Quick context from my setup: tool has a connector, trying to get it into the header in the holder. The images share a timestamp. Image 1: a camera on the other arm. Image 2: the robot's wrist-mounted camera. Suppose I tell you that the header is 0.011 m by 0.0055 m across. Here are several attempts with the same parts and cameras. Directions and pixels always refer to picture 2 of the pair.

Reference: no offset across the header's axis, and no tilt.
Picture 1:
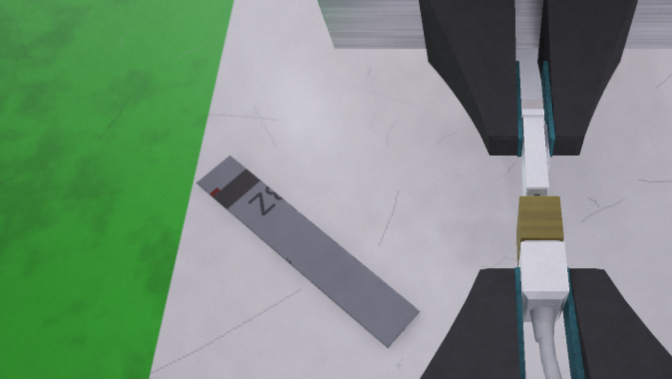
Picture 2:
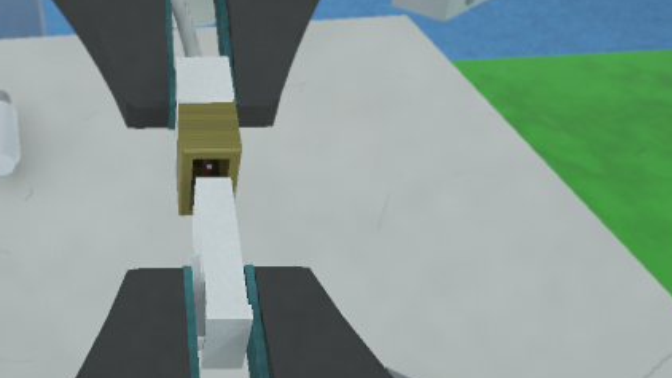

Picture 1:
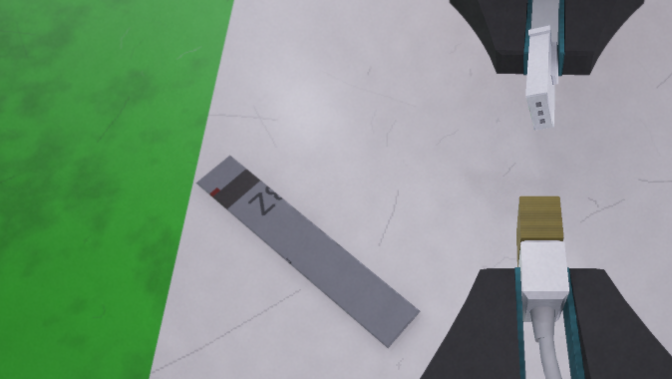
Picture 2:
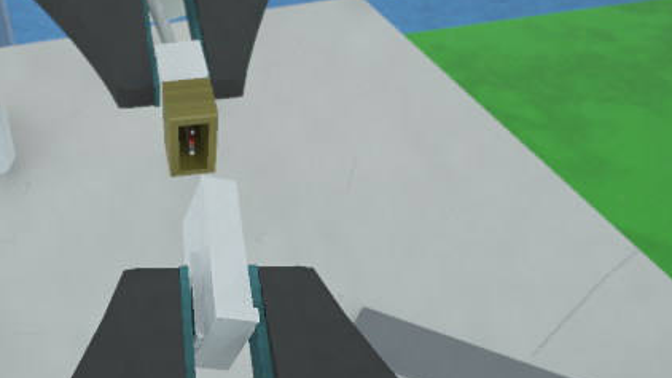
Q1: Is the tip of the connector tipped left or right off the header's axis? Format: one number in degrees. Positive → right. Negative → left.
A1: 4.8
